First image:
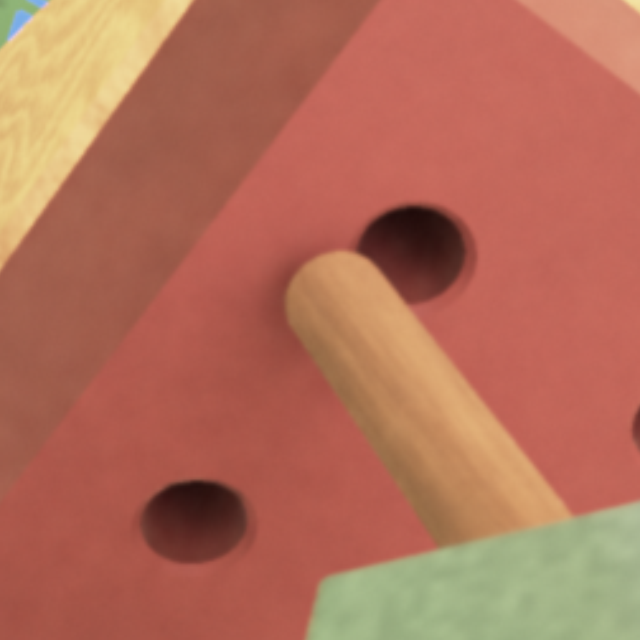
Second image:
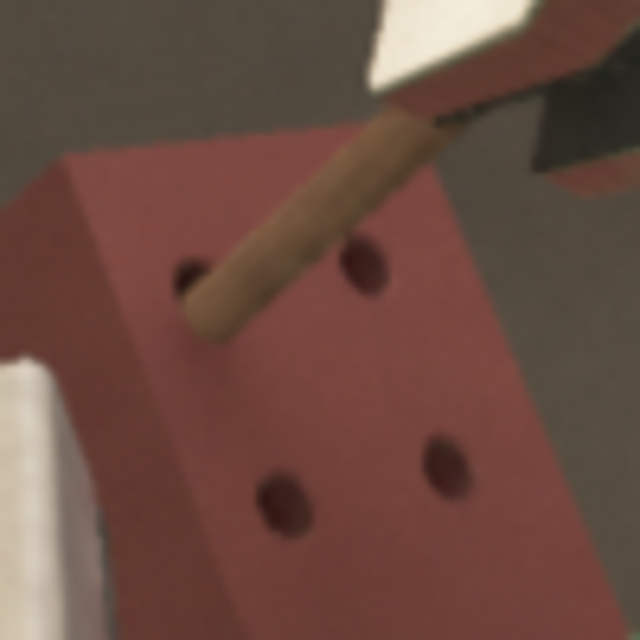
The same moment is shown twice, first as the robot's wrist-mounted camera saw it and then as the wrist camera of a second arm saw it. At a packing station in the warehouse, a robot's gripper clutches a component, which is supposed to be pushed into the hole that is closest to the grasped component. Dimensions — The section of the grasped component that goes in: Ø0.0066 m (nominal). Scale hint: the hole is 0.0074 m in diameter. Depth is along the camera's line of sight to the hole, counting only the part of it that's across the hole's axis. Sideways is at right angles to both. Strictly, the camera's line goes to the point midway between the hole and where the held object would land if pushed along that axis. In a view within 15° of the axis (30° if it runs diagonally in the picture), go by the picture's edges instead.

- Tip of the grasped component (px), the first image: (335, 299)
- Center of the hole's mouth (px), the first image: (412, 261)
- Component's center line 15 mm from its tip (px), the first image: (416, 410)
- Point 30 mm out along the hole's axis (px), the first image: (509, 534)
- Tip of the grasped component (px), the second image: (207, 317)
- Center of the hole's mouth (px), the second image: (205, 291)
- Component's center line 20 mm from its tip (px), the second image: (328, 208)
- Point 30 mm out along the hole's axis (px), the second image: (386, 163)
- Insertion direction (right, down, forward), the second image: [-0.47, 0.36, 0.81]
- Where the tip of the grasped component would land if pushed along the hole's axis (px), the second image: (191, 328)
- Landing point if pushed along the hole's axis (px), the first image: (329, 277)

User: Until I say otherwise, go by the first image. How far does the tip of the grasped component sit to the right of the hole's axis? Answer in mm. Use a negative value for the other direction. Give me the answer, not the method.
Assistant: -5.5

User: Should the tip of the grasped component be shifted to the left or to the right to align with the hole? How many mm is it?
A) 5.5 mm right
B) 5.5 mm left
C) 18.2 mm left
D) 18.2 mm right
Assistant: A

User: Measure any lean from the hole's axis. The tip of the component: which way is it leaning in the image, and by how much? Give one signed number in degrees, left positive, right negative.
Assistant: 11°

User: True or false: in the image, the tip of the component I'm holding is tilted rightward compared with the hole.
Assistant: False
